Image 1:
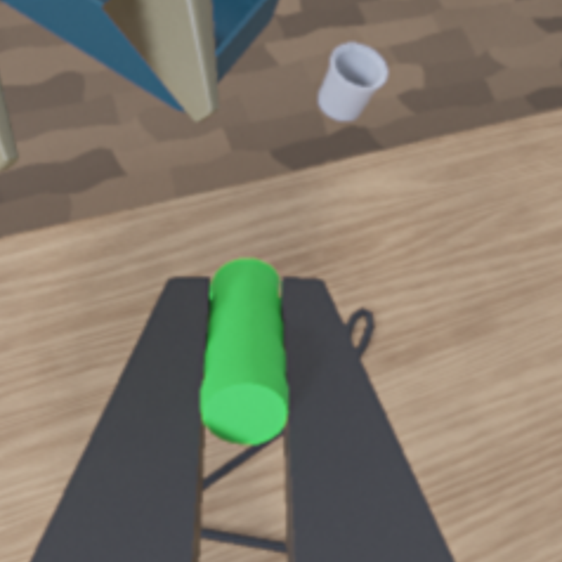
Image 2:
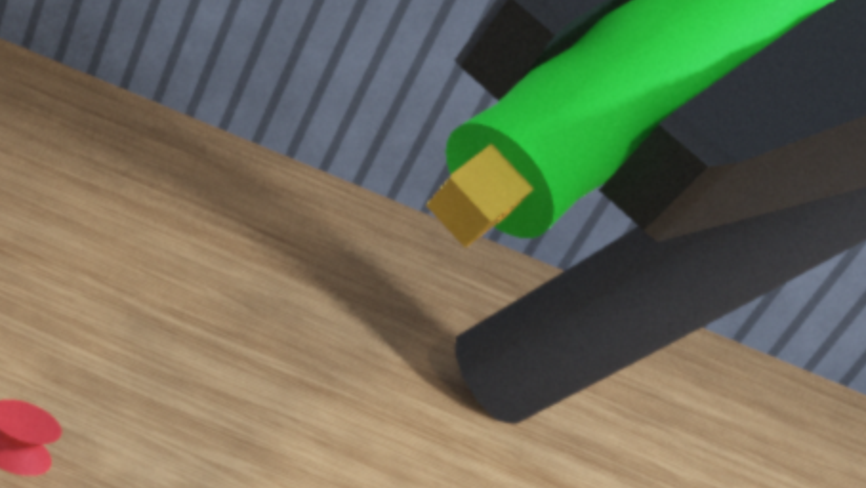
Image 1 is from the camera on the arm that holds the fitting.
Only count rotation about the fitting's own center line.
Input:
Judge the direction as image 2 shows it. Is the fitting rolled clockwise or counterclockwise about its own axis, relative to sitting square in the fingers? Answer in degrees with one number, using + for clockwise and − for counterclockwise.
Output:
7
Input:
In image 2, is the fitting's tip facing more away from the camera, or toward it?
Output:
Toward
